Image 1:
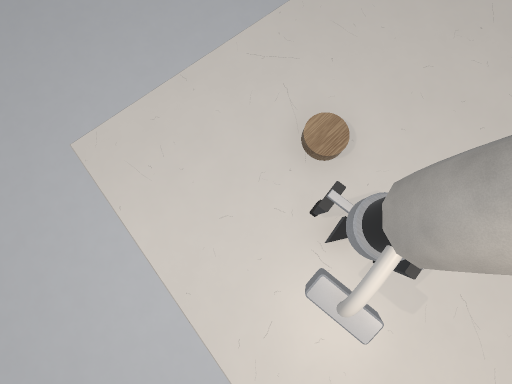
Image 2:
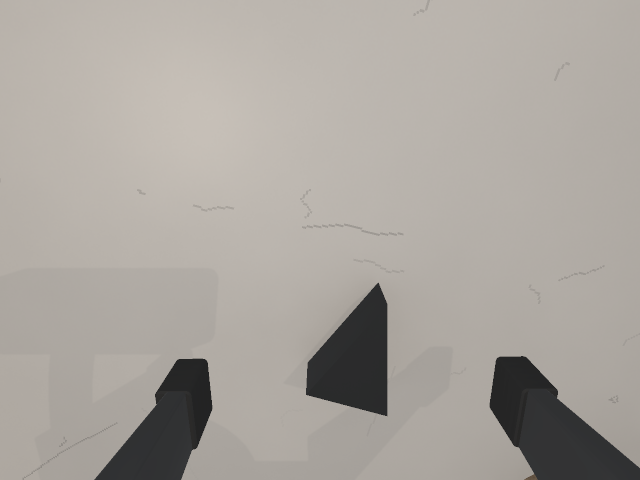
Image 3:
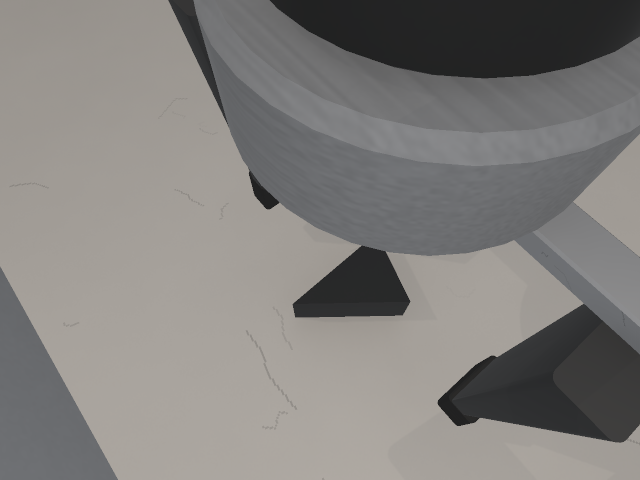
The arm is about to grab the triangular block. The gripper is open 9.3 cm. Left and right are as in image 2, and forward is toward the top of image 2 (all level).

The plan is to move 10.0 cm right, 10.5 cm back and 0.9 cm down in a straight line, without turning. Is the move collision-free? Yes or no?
No
